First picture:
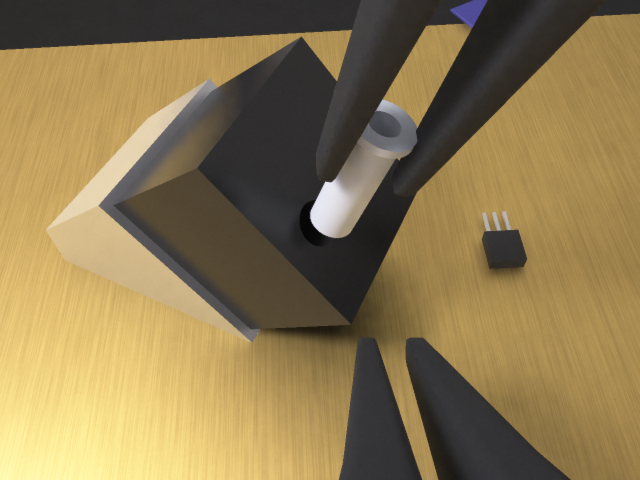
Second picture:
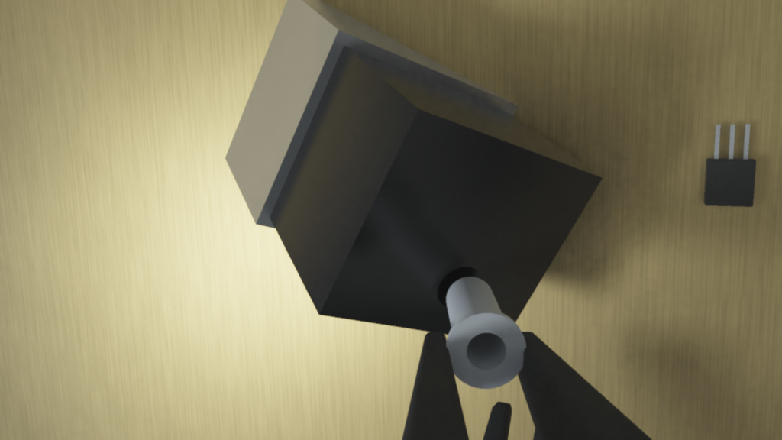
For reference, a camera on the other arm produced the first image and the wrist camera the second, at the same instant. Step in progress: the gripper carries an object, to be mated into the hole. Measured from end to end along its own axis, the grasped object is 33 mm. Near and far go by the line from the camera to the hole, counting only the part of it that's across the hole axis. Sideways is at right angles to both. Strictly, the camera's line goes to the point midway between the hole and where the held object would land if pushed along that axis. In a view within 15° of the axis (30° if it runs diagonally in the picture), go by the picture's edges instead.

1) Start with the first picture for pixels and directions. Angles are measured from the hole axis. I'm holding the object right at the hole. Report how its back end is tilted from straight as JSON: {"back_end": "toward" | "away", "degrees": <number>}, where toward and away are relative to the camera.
{"back_end": "toward", "degrees": 12}
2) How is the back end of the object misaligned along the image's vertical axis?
Tilted up
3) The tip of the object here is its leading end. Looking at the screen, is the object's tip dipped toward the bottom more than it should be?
Yes
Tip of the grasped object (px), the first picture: (331, 219)
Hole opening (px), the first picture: (317, 223)
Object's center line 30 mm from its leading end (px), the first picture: (379, 133)
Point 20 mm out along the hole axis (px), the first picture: (375, 209)
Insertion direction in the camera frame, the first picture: [-0.65, 0.14, 0.75]
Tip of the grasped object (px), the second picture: (469, 299)
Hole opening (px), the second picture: (459, 287)
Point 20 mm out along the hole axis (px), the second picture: (502, 339)
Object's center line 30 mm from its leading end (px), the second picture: (484, 346)
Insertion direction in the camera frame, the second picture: [-0.39, -0.49, 0.78]
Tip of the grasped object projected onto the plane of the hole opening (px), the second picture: (459, 286)
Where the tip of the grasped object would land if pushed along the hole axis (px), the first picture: (317, 222)
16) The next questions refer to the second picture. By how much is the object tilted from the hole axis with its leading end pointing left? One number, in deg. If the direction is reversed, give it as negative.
-7
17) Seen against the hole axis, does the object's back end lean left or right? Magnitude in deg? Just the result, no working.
Left, 7°
